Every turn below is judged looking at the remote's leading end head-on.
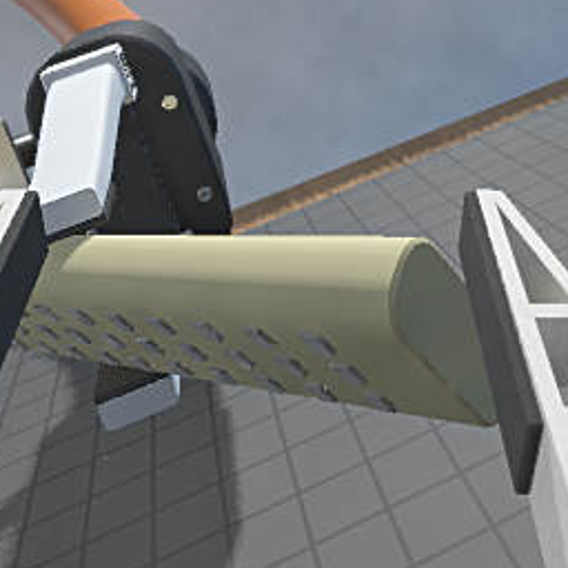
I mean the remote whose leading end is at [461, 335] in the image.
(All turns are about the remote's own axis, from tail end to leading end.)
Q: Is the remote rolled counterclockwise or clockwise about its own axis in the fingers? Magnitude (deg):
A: Counterclockwise, 26.4°
